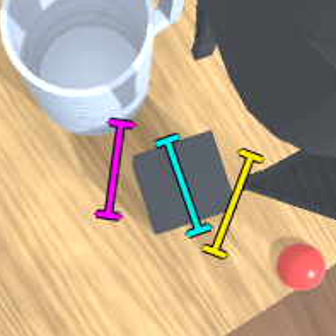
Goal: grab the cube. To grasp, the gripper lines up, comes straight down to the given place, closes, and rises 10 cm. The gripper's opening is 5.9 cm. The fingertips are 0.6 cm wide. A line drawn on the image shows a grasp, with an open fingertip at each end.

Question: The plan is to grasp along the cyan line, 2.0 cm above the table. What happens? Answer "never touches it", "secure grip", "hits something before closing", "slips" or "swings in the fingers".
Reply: secure grip
